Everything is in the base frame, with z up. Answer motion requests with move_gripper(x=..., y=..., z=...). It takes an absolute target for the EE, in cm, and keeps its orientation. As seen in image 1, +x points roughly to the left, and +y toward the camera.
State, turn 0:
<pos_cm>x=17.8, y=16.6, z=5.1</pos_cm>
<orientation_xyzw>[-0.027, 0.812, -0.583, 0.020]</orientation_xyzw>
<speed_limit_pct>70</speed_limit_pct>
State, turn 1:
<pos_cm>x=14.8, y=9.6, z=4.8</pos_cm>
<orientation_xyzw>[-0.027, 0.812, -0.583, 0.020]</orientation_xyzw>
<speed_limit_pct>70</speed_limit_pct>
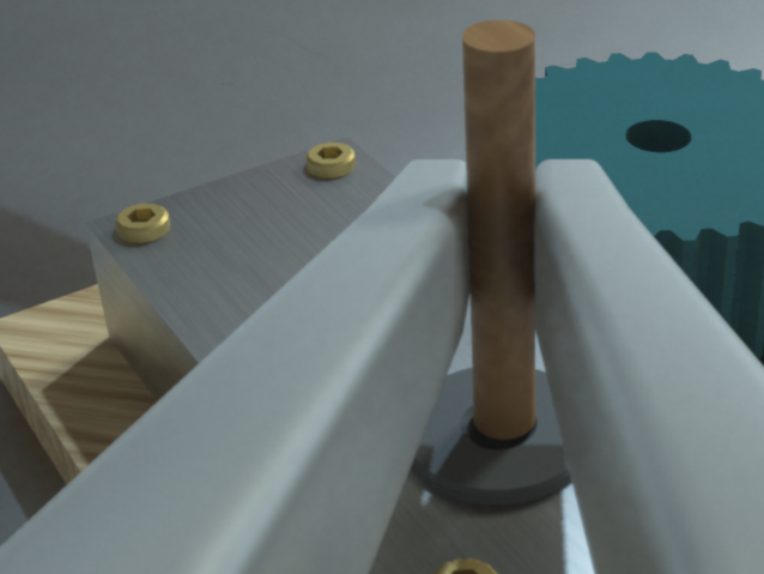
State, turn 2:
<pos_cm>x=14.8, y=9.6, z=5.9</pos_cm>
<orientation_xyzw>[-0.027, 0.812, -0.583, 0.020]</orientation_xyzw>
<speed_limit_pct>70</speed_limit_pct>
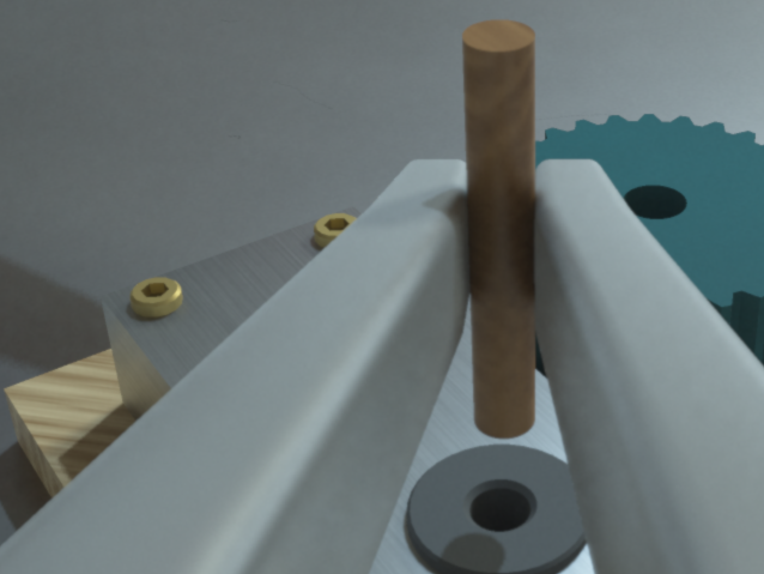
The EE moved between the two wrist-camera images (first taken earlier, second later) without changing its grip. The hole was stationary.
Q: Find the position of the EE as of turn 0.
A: x=17.8, y=16.6, z=5.1
